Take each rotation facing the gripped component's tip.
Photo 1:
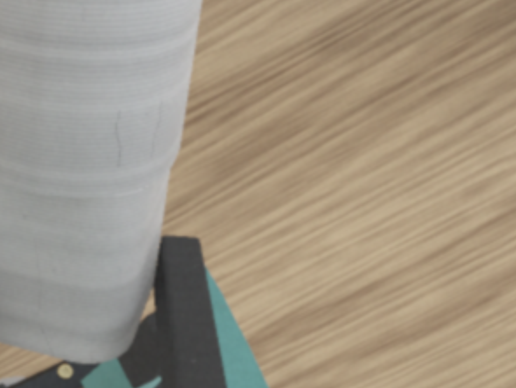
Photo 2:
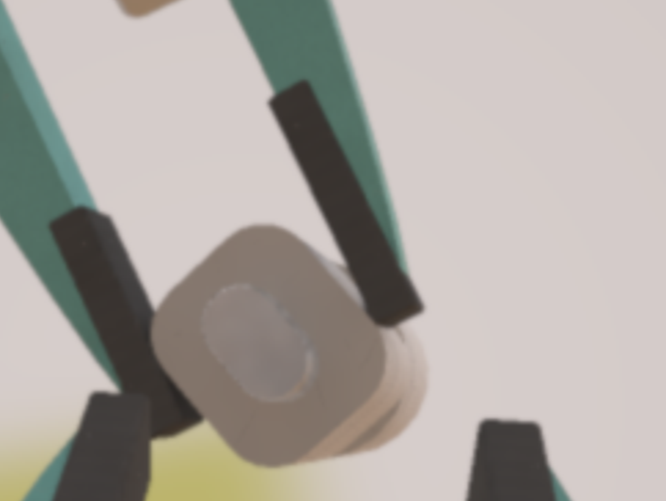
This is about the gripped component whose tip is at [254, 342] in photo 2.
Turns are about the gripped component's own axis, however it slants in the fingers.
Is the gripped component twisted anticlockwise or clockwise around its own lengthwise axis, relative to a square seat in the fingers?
Anticlockwise
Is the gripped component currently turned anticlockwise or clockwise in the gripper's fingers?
Anticlockwise
